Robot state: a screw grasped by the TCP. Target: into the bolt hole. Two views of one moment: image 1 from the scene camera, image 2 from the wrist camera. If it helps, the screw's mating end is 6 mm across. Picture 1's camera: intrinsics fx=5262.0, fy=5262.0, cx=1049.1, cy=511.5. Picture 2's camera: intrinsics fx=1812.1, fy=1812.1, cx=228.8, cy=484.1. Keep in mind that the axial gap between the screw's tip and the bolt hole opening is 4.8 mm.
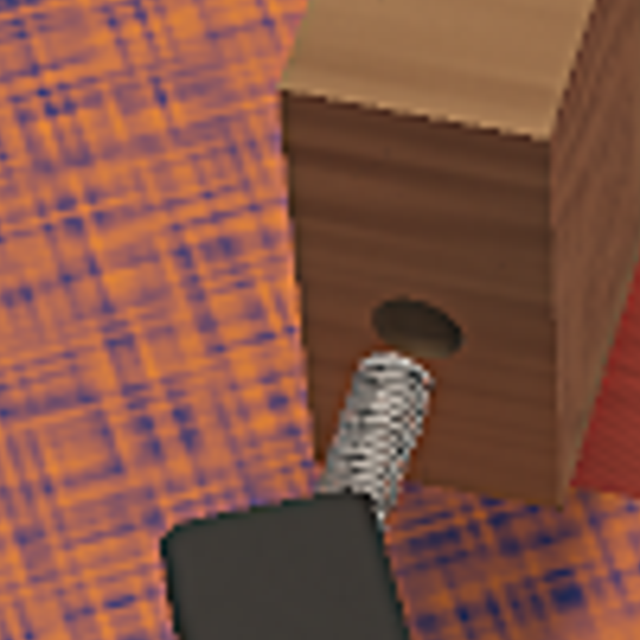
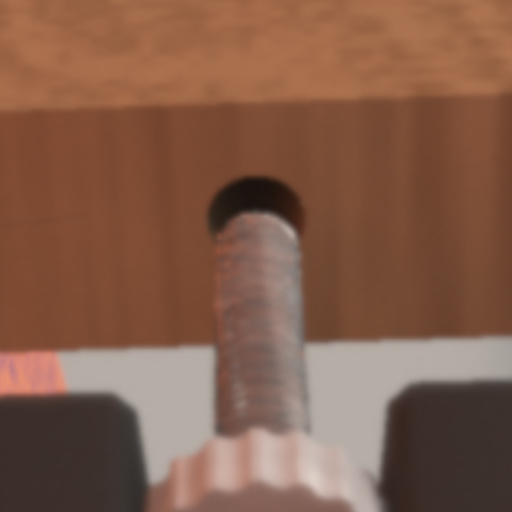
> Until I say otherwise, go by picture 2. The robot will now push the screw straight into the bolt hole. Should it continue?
Yes. It's lined up and straight, so slide it straight in.
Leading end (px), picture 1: [395, 377]
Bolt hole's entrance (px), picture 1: [417, 329]
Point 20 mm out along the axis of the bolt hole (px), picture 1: [346, 537]
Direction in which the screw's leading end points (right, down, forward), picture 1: [0.19, -0.79, 0.58]
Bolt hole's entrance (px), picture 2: [256, 219]
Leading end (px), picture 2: [256, 248]
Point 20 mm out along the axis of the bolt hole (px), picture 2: [261, 373]
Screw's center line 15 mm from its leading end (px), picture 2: [260, 365]
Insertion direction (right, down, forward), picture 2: [0.00, -0.61, 0.79]
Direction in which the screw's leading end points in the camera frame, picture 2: [0.00, -0.61, 0.80]
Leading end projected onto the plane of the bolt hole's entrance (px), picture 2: [255, 215]
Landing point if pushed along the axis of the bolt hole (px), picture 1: [412, 328]
